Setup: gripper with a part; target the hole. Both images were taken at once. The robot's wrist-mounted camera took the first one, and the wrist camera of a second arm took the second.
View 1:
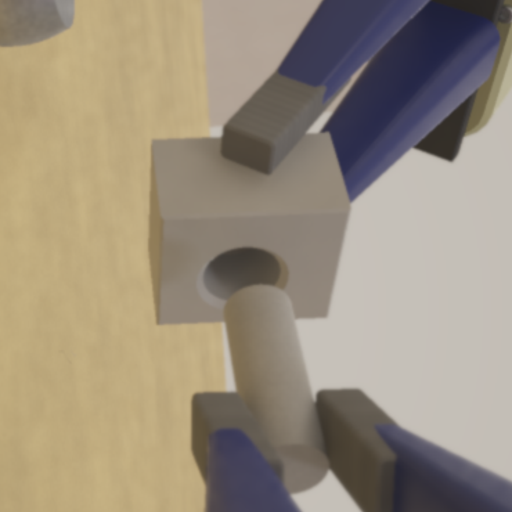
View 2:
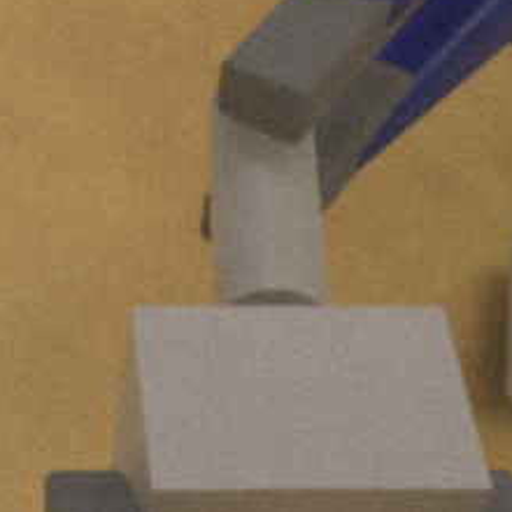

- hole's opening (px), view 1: (242, 280)
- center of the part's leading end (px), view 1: (257, 310)
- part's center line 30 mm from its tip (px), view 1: (283, 441)
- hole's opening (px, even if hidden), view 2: (237, 425)
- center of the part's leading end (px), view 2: (272, 329)
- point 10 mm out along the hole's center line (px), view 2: (225, 349)
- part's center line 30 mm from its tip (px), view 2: (261, 140)
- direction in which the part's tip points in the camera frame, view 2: [-0.07, 0.73, -0.68]
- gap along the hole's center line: 12.3 mm
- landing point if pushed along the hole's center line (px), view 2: (289, 421)
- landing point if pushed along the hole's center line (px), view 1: (247, 260)
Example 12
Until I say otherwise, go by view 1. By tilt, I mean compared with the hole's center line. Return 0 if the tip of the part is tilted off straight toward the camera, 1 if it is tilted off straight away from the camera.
1
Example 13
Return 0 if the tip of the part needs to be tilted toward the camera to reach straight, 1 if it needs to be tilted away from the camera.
0
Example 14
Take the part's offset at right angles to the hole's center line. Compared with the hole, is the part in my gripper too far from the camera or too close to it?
It's too close to the camera.
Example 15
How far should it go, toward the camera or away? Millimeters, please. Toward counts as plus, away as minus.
-4.9 mm
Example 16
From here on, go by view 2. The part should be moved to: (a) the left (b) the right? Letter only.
a
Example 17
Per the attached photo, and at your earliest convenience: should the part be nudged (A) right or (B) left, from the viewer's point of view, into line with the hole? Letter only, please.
B
